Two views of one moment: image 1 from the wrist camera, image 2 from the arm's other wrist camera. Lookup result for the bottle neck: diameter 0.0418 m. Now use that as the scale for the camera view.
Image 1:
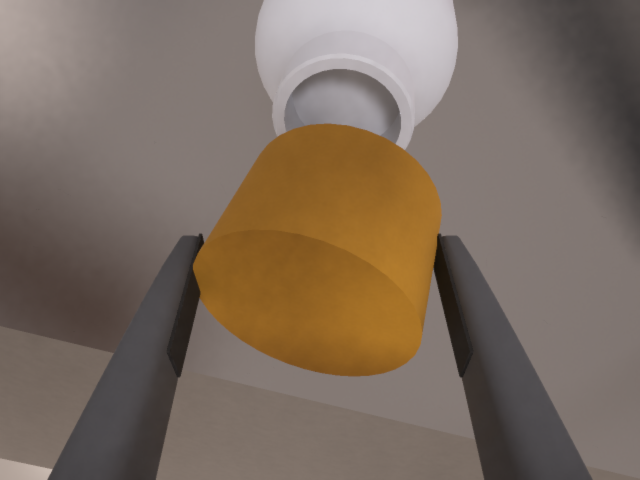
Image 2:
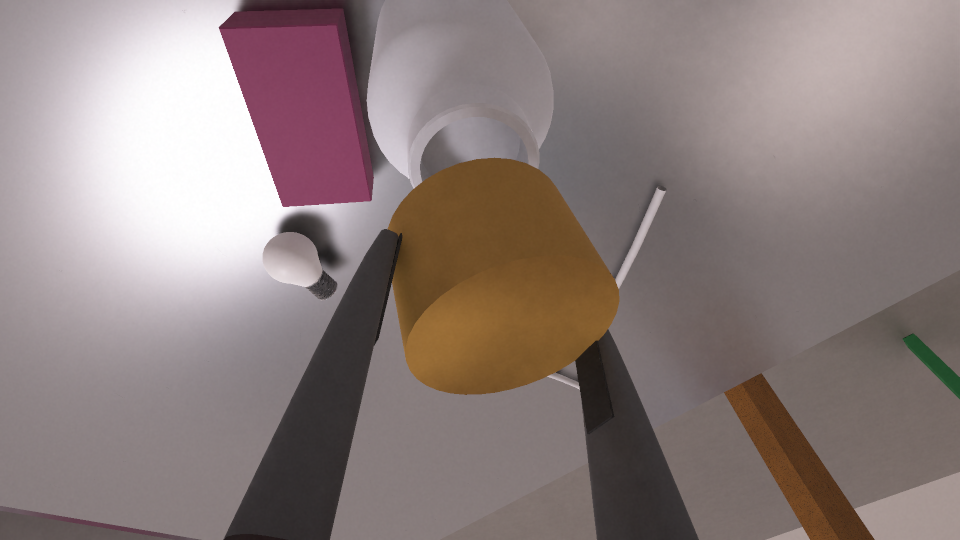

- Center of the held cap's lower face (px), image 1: (342, 207)
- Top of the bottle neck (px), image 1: (341, 124)
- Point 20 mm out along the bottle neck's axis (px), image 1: (334, 167)
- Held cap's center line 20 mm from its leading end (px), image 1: (319, 269)
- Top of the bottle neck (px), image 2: (474, 168)
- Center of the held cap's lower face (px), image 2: (477, 235)
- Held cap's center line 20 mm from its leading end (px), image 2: (499, 294)
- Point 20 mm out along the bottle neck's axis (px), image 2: (482, 205)
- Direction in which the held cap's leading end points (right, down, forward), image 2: [-0.26, -0.70, 0.67]
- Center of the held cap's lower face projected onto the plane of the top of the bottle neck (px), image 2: (464, 165)
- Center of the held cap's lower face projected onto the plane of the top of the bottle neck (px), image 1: (354, 124)

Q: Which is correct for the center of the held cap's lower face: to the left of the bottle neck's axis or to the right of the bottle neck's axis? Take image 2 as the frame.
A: Left

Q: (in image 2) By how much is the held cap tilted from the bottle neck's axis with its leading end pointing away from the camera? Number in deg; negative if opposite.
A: -5

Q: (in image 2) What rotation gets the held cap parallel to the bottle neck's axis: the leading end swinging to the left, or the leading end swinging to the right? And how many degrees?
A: 7° right

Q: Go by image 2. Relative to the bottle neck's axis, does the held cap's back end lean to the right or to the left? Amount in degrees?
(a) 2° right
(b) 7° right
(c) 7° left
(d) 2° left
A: b

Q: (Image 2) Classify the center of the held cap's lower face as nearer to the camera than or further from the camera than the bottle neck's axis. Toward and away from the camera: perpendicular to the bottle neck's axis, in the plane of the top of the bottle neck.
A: Nearer

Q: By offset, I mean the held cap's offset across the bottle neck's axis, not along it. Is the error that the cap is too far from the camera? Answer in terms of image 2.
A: No

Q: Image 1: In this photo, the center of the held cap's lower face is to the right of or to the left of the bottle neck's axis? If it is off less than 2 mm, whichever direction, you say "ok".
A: Right
